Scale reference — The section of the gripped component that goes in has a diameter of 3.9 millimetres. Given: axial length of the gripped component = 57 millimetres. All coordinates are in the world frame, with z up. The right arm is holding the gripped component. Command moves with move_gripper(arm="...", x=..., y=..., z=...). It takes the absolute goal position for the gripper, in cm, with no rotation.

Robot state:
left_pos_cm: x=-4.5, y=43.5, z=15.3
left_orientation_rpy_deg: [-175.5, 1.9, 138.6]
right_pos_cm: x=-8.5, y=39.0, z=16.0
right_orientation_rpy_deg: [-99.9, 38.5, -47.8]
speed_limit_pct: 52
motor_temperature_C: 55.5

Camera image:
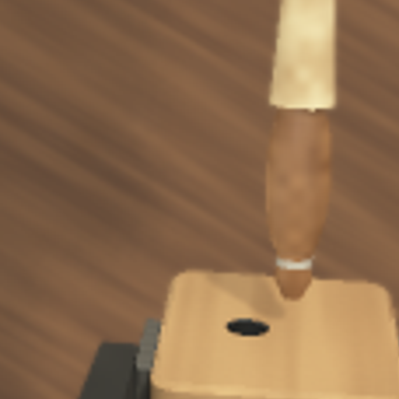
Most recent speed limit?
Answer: 52%
